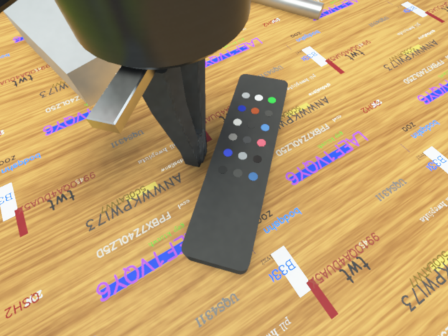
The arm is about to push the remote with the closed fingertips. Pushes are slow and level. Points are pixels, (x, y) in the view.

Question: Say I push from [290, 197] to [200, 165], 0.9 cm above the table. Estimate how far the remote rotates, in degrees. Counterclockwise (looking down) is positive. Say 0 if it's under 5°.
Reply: -36
